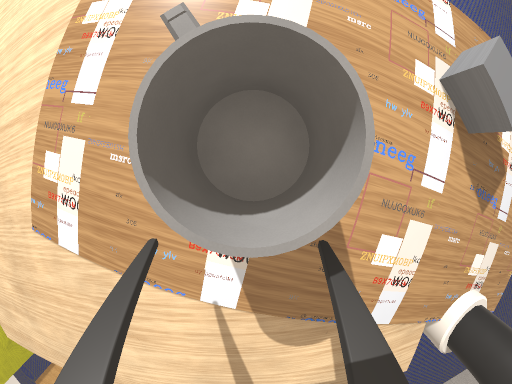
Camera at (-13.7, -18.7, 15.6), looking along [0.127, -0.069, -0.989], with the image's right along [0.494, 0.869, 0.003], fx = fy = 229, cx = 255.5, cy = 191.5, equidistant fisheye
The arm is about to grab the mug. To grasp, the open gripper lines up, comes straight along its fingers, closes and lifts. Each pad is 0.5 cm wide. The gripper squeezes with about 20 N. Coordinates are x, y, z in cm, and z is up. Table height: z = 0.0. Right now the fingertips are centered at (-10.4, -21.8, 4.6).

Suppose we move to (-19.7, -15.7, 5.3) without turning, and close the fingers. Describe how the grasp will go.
It's held firmly, and lifts cleanly.

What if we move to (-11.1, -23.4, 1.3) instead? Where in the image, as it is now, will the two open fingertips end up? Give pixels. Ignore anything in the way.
(152, 227) and (278, 229)

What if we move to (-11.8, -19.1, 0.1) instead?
(202, 185) and (325, 185)

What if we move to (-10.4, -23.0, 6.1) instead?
(128, 261) and (302, 268)
